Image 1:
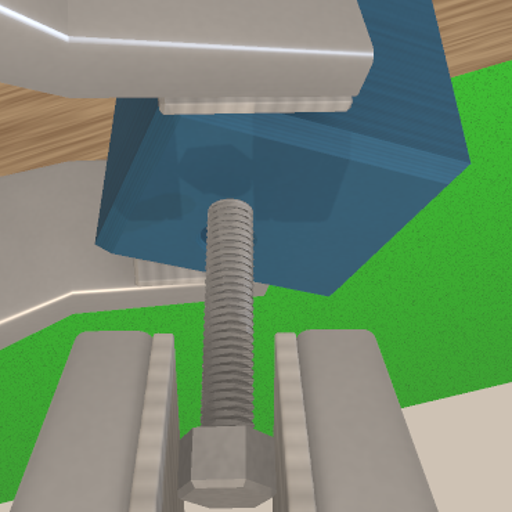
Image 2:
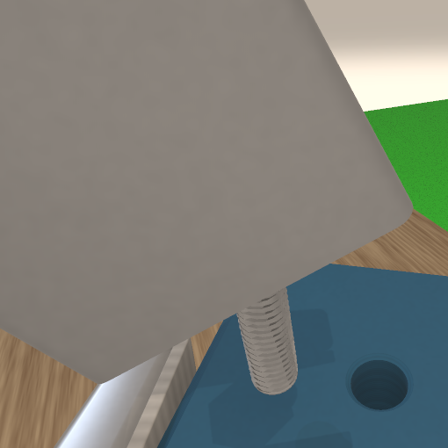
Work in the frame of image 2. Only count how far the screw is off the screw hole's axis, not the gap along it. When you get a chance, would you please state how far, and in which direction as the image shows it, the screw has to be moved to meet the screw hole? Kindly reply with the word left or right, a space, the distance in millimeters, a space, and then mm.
right 11.2 mm

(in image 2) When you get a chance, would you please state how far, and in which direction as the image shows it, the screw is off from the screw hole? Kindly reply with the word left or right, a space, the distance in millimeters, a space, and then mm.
left 11.2 mm
